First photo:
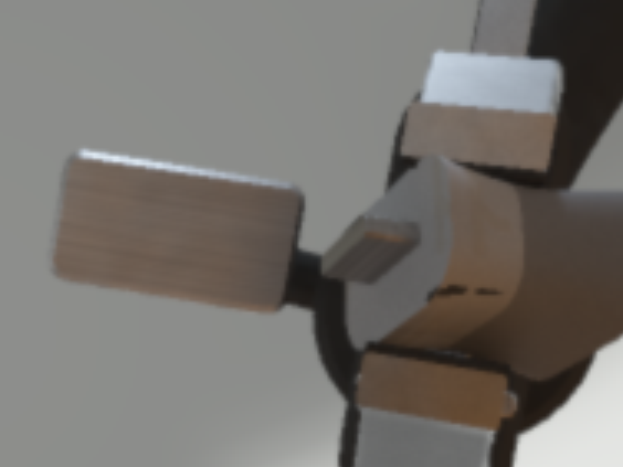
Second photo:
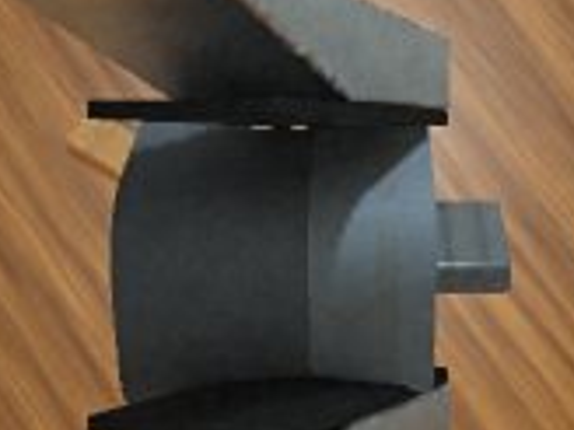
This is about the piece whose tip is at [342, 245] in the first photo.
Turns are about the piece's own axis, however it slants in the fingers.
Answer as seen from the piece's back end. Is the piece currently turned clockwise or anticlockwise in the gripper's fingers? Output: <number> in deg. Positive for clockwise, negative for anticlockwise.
25
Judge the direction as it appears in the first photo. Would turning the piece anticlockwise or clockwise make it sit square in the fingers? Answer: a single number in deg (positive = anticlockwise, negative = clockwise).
-25
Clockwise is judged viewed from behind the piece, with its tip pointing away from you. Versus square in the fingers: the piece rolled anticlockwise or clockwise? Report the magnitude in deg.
25 degrees clockwise
